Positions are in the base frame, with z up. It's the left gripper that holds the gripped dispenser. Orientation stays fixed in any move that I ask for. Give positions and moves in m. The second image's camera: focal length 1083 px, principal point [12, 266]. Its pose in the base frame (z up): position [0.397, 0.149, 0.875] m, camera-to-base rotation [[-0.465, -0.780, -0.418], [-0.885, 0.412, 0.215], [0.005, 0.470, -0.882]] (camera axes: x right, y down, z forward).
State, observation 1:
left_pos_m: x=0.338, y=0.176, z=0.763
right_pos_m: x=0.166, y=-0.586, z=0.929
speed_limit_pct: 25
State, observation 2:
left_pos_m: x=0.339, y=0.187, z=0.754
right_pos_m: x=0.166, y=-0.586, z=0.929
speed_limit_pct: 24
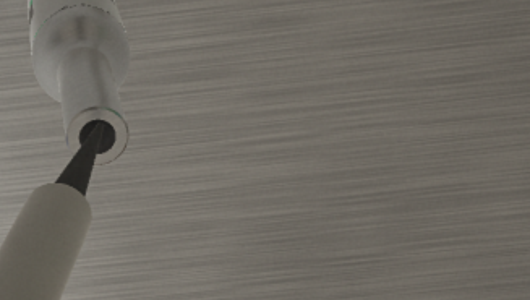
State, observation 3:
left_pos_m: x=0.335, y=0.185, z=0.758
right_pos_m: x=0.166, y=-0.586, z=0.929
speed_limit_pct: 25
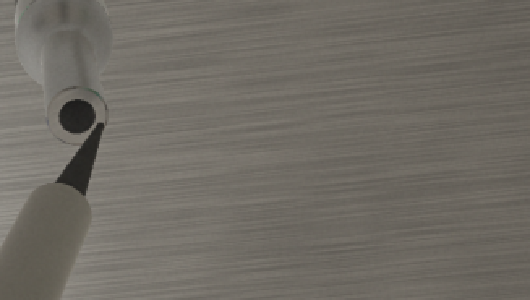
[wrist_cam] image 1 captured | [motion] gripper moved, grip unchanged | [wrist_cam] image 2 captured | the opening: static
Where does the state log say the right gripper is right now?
x=0.166, y=-0.586, z=0.929
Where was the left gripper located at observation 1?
x=0.338, y=0.176, z=0.763
